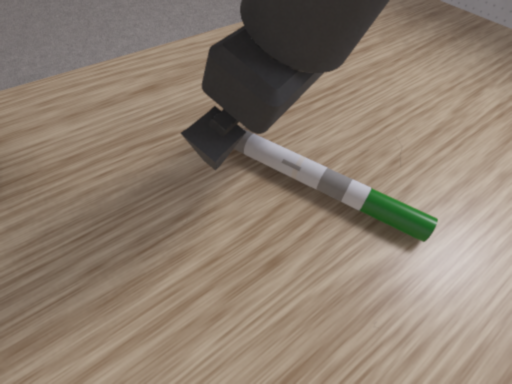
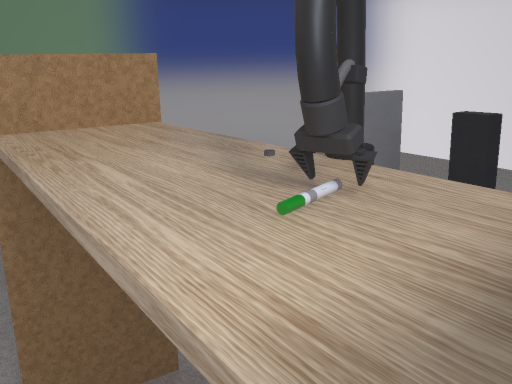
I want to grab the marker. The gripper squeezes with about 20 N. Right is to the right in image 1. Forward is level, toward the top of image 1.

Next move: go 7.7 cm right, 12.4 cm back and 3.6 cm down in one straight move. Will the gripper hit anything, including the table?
Yes.
